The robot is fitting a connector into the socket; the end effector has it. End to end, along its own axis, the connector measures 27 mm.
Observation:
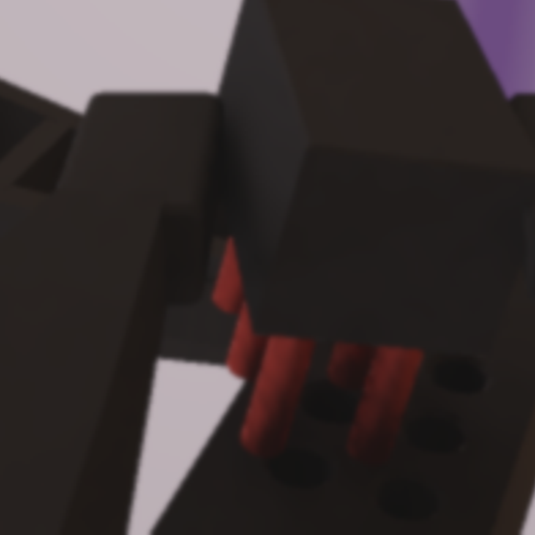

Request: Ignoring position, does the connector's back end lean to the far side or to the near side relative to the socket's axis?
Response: Near side

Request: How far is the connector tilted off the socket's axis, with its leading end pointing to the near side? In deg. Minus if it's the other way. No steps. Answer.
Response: -2

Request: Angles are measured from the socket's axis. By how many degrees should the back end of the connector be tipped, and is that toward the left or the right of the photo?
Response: 8°, toward the left.

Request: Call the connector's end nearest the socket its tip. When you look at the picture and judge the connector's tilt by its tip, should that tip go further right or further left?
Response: The tip should go further right.

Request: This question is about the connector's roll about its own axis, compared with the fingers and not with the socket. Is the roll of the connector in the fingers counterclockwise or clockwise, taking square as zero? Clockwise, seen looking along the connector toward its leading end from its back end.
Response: Counterclockwise

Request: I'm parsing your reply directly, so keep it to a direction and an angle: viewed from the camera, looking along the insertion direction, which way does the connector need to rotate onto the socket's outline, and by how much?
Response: clockwise 29°

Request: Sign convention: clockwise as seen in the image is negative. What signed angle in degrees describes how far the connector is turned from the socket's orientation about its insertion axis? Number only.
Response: 29

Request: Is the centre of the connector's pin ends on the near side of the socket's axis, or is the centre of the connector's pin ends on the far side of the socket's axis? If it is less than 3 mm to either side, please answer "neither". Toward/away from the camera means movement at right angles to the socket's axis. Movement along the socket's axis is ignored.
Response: neither

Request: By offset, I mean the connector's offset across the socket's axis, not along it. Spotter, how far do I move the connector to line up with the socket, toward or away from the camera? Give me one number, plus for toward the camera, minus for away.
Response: +2 mm

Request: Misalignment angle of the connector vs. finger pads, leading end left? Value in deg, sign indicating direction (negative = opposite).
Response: 15

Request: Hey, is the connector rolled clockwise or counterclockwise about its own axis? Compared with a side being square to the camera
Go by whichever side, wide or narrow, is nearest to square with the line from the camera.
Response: Counterclockwise
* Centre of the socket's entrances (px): [383, 415]
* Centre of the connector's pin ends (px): [297, 372]
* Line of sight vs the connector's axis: 54 deg
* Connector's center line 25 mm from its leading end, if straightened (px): [333, 71]
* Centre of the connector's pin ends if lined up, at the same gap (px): [386, 397]
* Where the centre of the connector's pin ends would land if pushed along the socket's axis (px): [295, 389]
